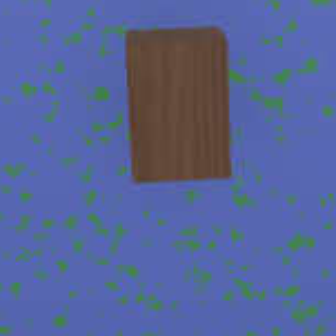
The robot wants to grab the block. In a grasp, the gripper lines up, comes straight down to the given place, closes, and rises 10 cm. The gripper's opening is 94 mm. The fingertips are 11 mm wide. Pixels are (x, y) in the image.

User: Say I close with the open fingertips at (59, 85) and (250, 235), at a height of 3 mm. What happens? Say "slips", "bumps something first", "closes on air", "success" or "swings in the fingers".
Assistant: slips
